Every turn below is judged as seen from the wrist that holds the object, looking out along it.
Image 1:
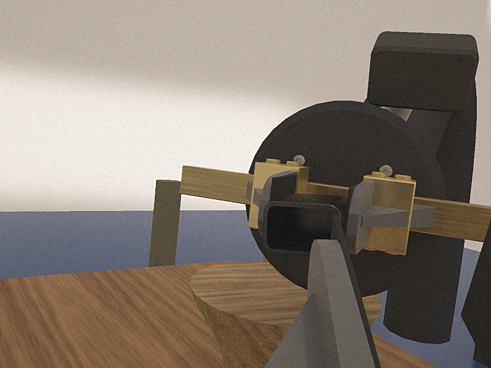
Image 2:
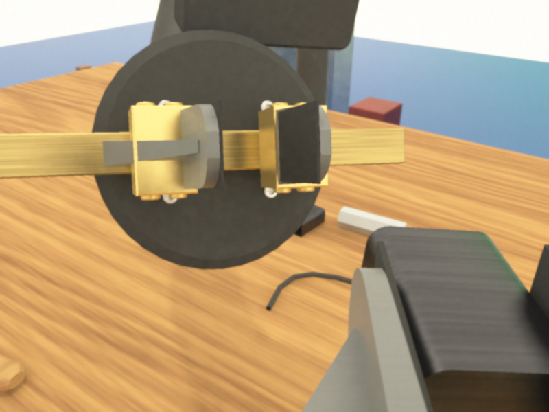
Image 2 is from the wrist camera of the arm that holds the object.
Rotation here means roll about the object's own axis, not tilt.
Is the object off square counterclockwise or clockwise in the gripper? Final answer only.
Clockwise
